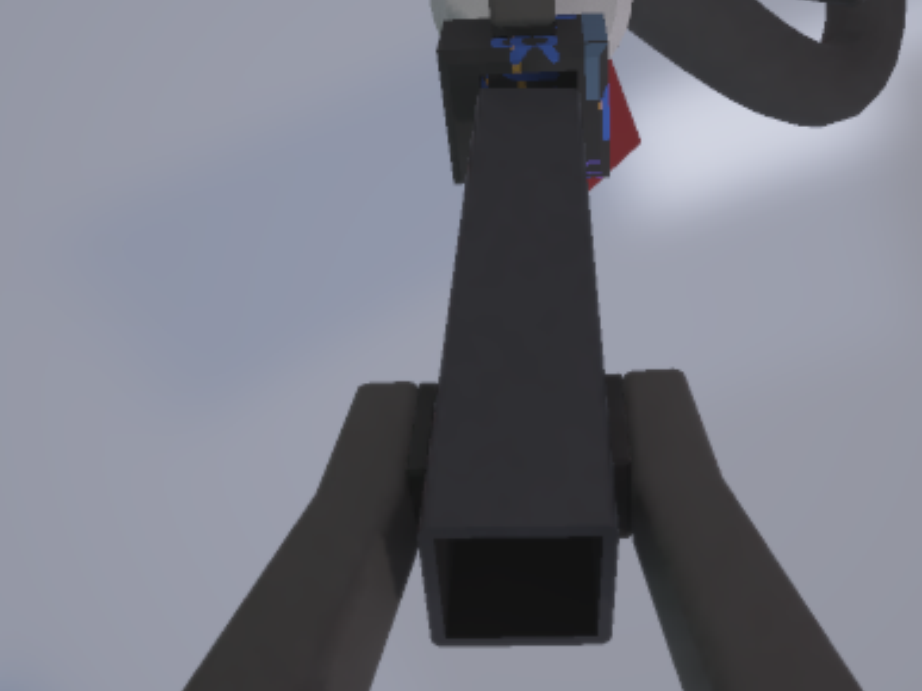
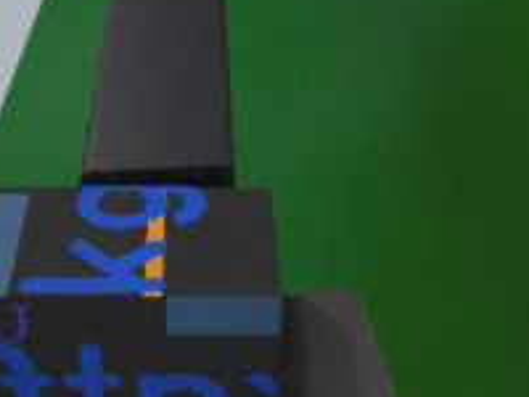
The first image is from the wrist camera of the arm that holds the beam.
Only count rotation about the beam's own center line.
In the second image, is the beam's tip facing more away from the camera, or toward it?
toward
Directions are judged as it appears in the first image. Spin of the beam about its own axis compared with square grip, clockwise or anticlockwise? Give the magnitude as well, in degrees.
clockwise, 3°
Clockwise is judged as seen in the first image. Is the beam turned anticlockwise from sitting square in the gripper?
no
